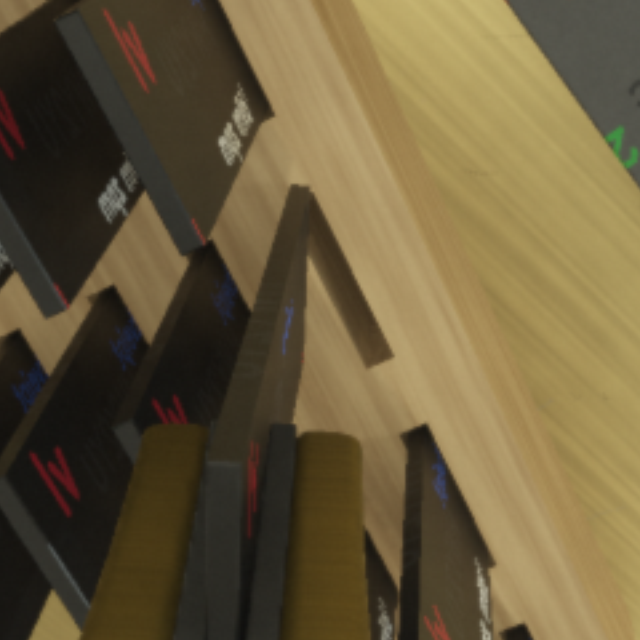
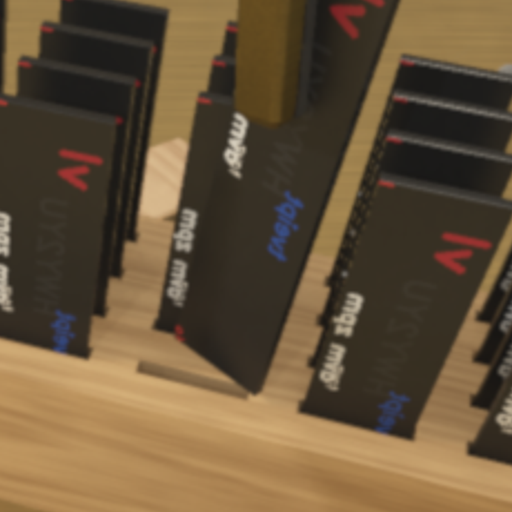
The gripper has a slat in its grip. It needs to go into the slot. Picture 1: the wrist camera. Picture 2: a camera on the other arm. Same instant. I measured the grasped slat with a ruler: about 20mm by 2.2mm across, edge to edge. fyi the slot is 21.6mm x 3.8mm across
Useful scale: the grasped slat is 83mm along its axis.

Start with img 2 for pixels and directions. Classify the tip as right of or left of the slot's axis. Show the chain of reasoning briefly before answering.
Tip at (217, 364), slot at (192, 379)
Gap along the axis ≈ 2.0 mm
Pushed straight in, it lands at (215, 372)
Its miss has a component of 20.0 px right
Scale that way ≈ 5.34 px/mm
Offset = 20.0 / 5.34 = 3.7 mm
Final answer: Right

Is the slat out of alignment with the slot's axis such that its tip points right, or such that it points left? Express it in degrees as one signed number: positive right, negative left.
-2

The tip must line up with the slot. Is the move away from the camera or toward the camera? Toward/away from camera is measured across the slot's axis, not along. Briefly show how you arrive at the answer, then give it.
Img 2: tip at (217, 364), slot at (192, 379)
Img 1: tip at (297, 273), slot at (340, 283)
Let g be the gap along the axis, d the offset away from img 2's camera, and s the offset to the right in img 2
s ≈ 3.7 mm
In img 2 it looks 3.7 mm out along the axis: 0.73 g + 0.68 d - 0.01 s = 3.7
In img 1 it looks -5.0 mm across the axis (right is positive): -0.78 d - 0.62 s = -5.0
Solving: g = 1.9 mm, d = 3.5 mm
Final answer: Toward

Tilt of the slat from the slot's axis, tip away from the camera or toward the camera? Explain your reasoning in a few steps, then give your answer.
If it were straight, the slat would be seen about 48° from end-on
It's seen about 46° from end-on
Its rear end leans 48 - 46 = 2° toward the camera, so its tip points away from the camera
Final answer: Away

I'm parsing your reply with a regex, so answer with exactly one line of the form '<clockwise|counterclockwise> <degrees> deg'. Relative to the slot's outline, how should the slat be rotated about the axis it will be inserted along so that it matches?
counterclockwise 29 deg

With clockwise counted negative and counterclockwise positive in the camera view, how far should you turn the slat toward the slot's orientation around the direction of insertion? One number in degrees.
+29°
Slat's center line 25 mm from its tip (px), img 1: (282, 338)
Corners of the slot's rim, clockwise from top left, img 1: (283, 205), (313, 191), (395, 357), (366, 369)
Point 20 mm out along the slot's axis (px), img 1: (329, 344)
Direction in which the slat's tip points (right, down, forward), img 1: [-0.01, -0.44, 0.90]
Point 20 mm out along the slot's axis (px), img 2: (211, 297)
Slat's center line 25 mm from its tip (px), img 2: (247, 263)
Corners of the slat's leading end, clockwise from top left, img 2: (173, 338), (181, 332), (261, 391), (254, 397)
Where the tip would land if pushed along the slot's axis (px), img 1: (299, 268)

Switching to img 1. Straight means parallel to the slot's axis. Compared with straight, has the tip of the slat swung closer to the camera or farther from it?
farther

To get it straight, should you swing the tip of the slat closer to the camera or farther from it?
closer
